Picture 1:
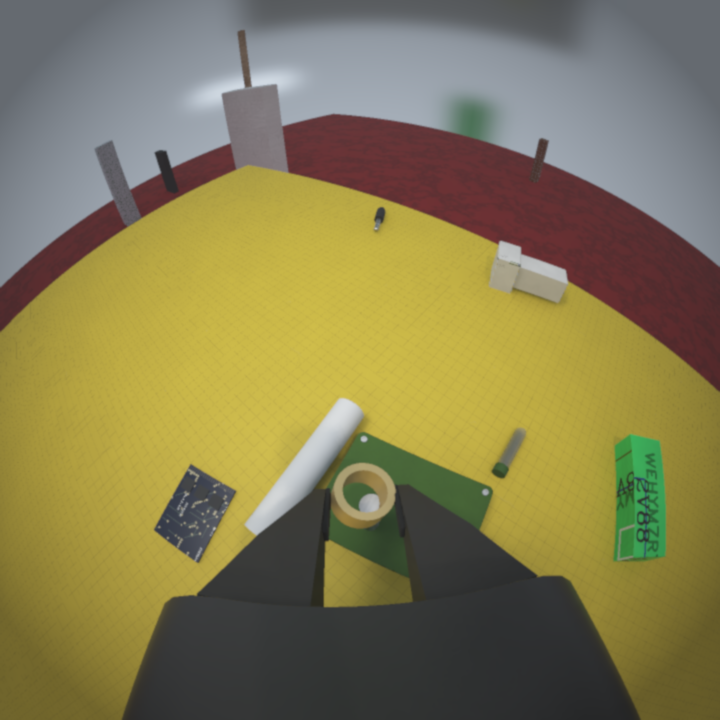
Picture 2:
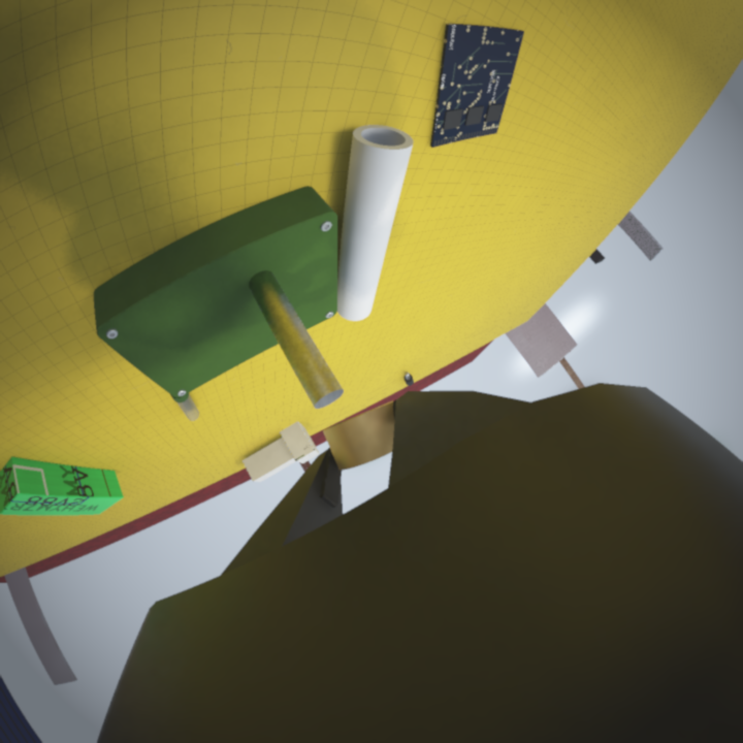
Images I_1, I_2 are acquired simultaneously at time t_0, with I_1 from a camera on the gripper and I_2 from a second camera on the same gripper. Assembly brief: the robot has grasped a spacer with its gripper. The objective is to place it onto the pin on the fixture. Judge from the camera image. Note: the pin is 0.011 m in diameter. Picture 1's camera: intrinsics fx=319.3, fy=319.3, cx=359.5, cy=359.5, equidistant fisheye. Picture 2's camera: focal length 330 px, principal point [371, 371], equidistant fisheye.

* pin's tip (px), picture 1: [371, 505]
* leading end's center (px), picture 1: [358, 501]
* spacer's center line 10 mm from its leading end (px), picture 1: [363, 493]
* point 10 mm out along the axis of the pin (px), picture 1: [371, 501]
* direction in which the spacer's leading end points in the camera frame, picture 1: [-0.20, 0.68, 0.70]
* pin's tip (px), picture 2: [329, 399]
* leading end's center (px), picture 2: [358, 415]
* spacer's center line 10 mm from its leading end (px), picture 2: [370, 445]
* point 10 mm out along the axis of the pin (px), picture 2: [345, 425]
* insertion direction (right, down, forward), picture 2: [-0.53, -0.80, 0.28]
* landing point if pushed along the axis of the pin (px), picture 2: [341, 389]
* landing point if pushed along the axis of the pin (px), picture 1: [359, 505]

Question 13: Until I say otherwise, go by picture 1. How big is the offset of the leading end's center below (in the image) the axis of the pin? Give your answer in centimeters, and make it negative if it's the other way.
0.00

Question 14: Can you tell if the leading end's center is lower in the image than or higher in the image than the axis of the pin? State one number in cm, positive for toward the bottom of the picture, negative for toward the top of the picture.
0.00

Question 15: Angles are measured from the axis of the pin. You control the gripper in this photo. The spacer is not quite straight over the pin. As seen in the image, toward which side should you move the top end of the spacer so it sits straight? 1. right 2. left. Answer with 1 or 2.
2

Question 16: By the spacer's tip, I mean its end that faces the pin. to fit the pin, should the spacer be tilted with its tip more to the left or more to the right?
right

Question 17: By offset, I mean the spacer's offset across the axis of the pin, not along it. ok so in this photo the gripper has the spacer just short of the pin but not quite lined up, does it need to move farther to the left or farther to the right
farther to the right

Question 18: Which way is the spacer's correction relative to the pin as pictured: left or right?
Right

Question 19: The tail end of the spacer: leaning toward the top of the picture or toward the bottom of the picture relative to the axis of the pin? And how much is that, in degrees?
up, 7.2°
